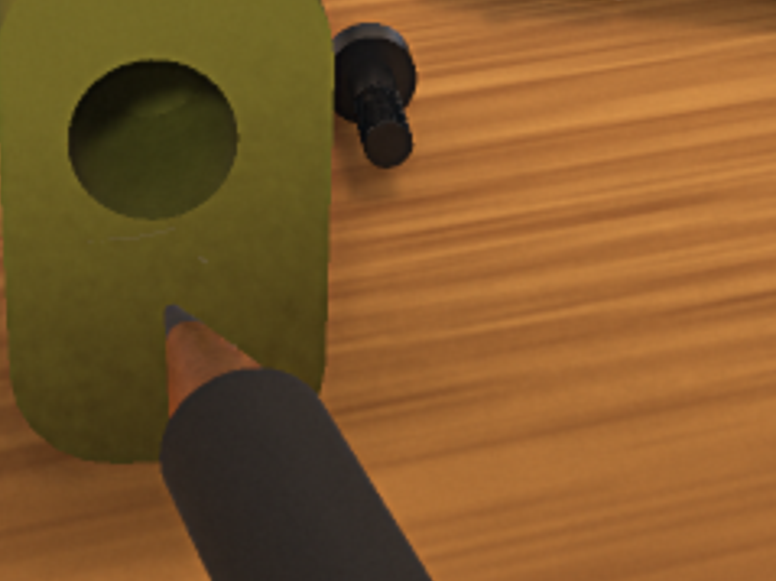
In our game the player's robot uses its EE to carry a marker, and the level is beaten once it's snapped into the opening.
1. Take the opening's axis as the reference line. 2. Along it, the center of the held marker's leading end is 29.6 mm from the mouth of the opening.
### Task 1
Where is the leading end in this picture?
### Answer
(172, 311)
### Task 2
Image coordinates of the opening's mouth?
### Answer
(152, 141)
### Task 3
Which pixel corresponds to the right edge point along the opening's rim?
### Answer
(237, 130)
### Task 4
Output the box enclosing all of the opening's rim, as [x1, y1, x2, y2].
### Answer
[67, 59, 237, 219]
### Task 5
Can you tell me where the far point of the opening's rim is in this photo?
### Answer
(162, 219)
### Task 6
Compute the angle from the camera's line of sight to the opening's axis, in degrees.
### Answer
22.5
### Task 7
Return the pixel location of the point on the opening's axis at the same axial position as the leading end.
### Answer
(171, 289)
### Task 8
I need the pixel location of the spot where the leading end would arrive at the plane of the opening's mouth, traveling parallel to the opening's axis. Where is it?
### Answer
(153, 161)
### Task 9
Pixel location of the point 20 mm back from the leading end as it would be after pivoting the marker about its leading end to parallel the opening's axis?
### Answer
(188, 437)
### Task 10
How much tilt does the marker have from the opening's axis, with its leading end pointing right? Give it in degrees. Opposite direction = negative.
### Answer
-10.0
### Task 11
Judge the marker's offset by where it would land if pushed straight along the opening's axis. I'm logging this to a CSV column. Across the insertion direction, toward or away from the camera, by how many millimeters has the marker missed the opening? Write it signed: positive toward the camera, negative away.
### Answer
-1.9
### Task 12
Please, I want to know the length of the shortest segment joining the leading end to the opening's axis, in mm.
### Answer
1.9
